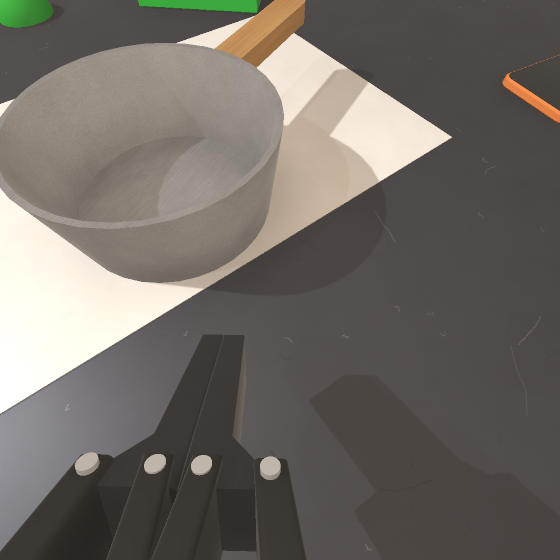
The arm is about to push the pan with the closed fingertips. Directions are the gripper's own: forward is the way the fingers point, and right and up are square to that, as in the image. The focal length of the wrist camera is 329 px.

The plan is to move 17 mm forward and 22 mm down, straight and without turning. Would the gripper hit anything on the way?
No

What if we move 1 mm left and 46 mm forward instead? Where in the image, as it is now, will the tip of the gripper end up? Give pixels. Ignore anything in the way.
(238, 304)

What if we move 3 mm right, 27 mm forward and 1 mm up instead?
(240, 321)

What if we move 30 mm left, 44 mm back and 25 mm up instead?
(63, 383)

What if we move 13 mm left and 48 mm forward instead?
(214, 302)
